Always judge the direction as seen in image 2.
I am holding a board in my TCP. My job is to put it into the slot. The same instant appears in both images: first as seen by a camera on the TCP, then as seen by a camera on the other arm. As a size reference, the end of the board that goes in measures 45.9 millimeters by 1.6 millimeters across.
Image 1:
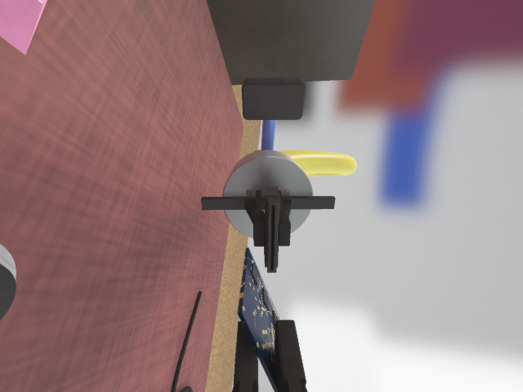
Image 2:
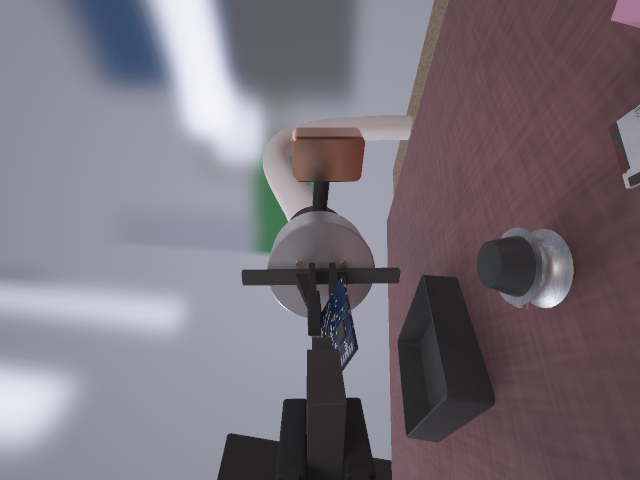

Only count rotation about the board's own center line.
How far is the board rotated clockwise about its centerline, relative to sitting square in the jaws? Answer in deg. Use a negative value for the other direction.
21
